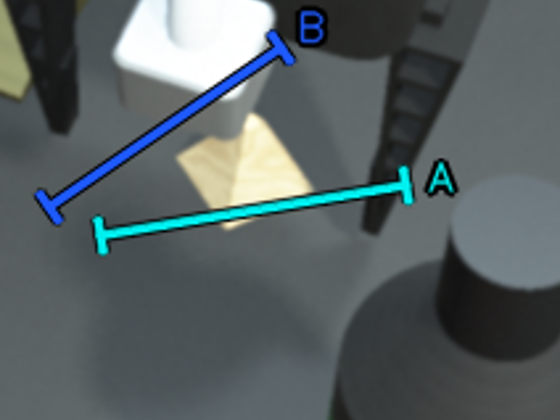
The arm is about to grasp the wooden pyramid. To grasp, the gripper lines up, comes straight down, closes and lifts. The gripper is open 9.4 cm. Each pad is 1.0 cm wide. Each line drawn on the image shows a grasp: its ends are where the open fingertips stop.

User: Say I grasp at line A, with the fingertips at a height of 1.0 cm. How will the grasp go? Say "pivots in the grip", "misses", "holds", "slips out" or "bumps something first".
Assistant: misses
